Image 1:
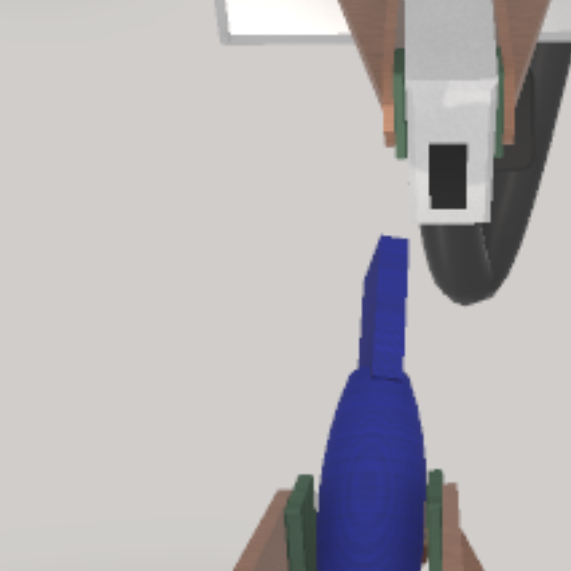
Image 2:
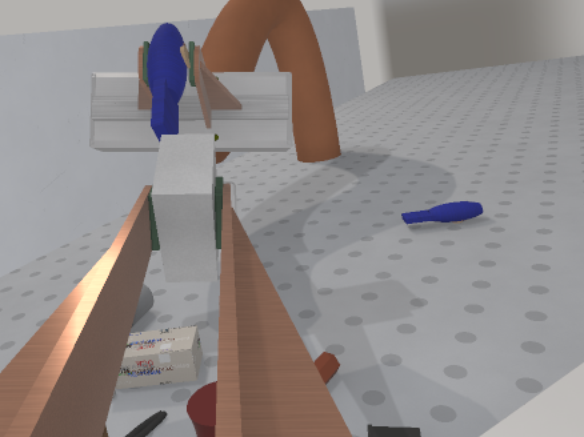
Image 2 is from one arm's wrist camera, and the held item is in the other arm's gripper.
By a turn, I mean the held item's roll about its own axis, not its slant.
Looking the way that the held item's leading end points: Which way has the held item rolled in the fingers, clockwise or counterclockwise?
Clockwise
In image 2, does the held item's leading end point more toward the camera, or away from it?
Toward
